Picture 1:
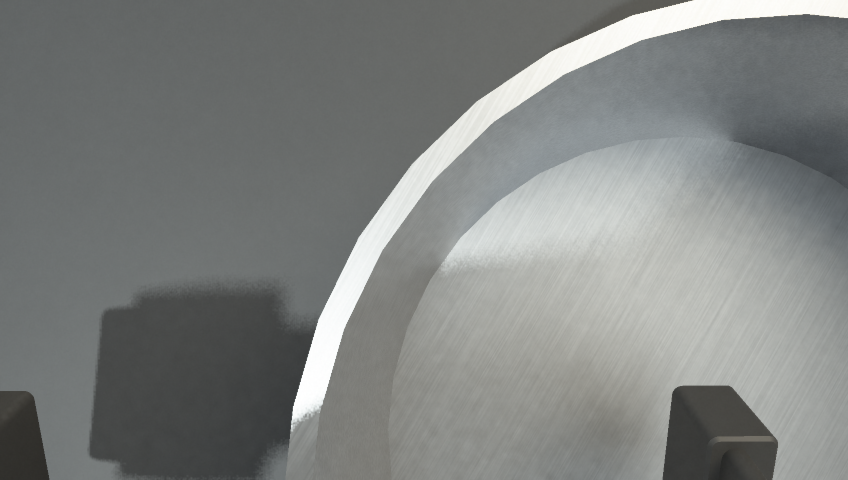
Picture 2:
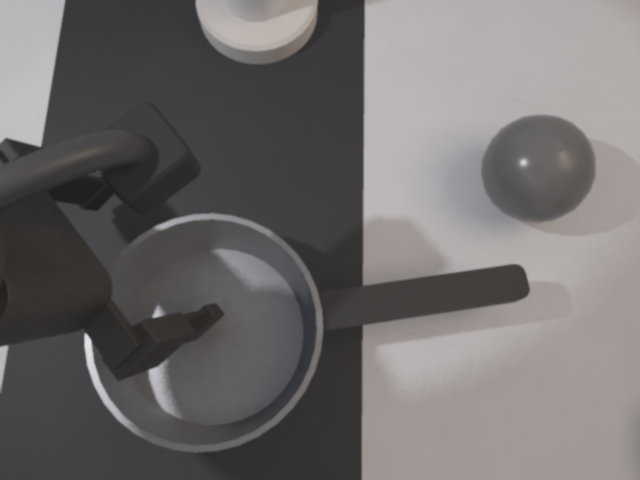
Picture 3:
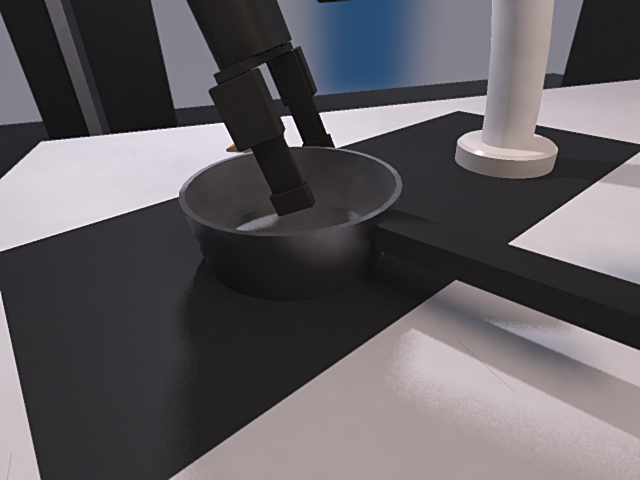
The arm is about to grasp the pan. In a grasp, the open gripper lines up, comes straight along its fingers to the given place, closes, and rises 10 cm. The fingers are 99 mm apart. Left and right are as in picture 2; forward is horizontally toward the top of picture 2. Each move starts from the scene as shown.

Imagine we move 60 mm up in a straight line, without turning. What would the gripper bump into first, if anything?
Nothing

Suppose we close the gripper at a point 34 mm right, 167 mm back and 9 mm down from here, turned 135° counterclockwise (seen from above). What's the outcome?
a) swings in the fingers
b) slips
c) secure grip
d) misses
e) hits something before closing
e
